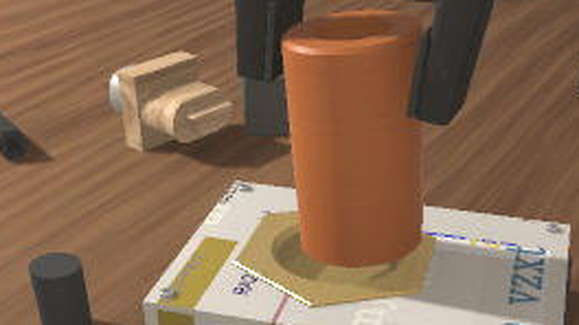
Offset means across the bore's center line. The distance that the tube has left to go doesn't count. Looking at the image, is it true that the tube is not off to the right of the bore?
No

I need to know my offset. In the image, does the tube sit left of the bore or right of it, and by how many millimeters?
Right of it, 7.2 mm

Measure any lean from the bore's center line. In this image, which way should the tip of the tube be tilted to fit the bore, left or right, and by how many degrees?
Left, 6 degrees

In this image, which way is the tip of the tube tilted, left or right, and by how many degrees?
Right, 6 degrees

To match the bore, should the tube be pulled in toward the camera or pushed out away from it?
Pushed out

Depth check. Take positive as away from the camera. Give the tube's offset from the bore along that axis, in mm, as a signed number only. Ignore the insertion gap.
-2.6
